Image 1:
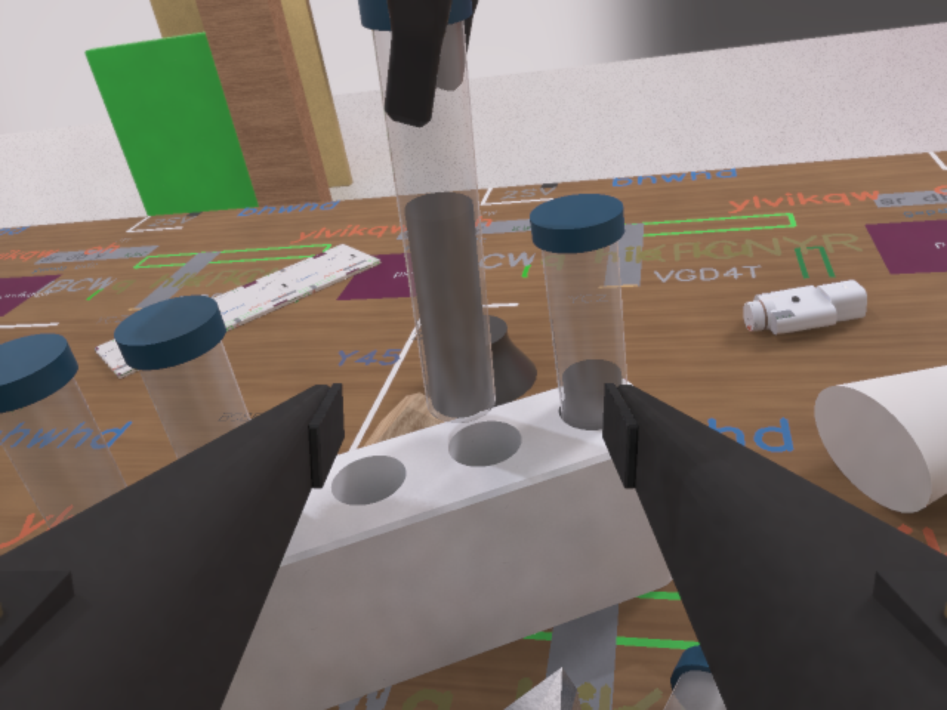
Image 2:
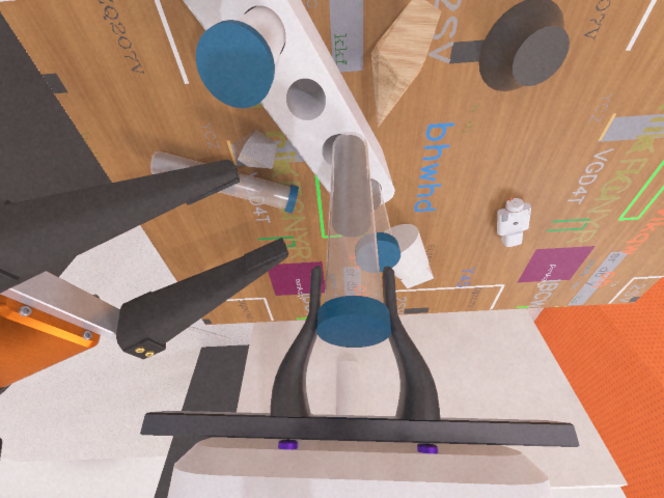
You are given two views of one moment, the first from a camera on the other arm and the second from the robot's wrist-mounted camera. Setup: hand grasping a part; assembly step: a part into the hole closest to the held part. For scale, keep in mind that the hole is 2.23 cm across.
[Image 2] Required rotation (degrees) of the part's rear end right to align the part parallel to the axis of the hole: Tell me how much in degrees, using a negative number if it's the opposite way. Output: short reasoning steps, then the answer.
Tip at [350, 147]
50 mm back along its center line: [351, 203]
If it were straight, that would be at [356, 195]
The difference has a component of 6.4 px left
At about 2.11 px/mm, that's 6.4 / 2.11 = 3.0 mm
Its rear end leans asin(3.0 / 50) = 3° that way, so its tip points right
Answer: +3

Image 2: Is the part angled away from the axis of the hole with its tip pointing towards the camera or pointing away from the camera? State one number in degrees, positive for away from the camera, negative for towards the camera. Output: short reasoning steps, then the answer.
If it were straight, the part would be seen about 26° from end-on
It's seen about 30° from end-on
Its rear end leans 30 - 26 = 4° away from the camera, so its tip points towards the camera
Answer: -4

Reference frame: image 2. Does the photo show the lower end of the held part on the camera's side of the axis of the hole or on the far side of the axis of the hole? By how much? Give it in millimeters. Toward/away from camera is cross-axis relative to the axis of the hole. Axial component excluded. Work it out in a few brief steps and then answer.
Image 2: tip at [350, 147], hole at [339, 151]
Image 1: tip at [461, 403], hole at [484, 443]
Let g be the gap along the axis, d the offset away from image 2's camera, and s the offset to the right in image 2
s ≈ 6.7 mm
In image 2 it looks -1.6 mm out along the axis: 0.44 g + 0.9 d - 0.03 s = -1.6
In image 1 it looks 13.0 mm out along the axis: 0.8 g - 0.14 d + 0.58 s = 13.0
Solving: g = 10.2 mm, d = -6.6 mm
Answer: 6.6 mm to the camera's side
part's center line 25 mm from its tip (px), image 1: [453, 334]
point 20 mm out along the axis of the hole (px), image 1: [474, 387]
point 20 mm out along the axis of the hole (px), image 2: [340, 167]
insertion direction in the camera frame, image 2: [-0.02, -0.69, 0.72]
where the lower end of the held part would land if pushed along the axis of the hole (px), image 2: [349, 139]
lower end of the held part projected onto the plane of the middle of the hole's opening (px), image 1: [466, 430]
